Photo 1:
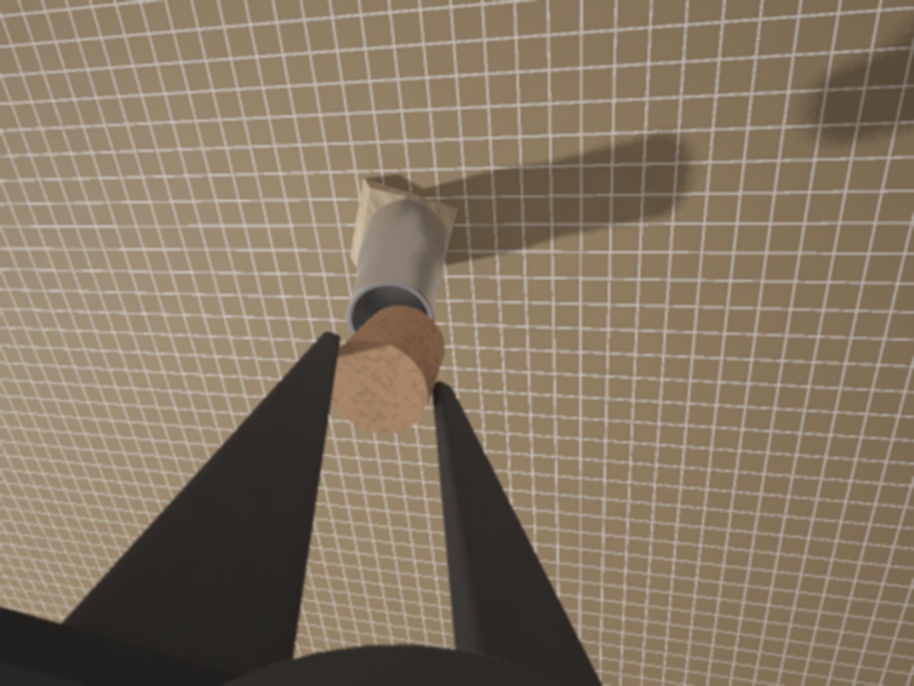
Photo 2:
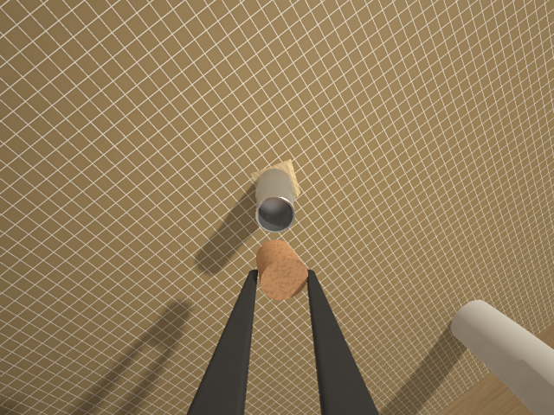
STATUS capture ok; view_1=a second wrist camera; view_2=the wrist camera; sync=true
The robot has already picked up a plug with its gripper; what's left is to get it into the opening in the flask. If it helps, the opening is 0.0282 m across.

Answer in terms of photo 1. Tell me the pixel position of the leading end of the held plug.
(404, 343)
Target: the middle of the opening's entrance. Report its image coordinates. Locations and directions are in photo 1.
(390, 320)
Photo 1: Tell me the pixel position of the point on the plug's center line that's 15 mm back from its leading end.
(389, 367)
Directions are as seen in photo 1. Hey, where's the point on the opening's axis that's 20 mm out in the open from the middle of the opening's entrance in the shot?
(384, 350)
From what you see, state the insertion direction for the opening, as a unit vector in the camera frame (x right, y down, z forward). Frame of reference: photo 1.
[0.01, -0.53, 0.85]
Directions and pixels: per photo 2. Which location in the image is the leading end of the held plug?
(274, 256)
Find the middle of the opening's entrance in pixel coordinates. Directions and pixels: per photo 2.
(275, 215)
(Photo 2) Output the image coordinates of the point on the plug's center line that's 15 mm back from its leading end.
(279, 268)
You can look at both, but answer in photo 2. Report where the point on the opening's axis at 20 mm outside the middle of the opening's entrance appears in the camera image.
(275, 227)
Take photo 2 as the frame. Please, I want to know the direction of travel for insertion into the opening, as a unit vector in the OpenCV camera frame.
[-0.02, -0.39, 0.92]
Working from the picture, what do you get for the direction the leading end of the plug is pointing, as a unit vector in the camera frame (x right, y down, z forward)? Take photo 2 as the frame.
[-0.24, -0.34, 0.91]
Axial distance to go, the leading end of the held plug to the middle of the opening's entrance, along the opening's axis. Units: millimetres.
35 mm
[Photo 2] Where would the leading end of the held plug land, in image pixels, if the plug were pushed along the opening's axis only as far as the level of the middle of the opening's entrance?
(273, 231)
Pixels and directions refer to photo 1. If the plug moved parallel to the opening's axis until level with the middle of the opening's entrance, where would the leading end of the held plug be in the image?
(412, 290)
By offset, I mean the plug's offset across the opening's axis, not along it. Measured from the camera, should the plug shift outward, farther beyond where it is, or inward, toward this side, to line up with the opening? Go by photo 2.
Inward
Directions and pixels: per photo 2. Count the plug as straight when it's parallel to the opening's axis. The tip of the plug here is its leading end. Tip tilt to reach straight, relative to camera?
2° toward the camera.
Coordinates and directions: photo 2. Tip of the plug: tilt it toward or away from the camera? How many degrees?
Toward, 2°
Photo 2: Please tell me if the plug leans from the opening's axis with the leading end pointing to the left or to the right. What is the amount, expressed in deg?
Left, 13°
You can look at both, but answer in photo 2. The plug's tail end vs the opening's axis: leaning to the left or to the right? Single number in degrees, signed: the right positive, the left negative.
13
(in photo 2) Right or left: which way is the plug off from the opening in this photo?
It's off to the left.
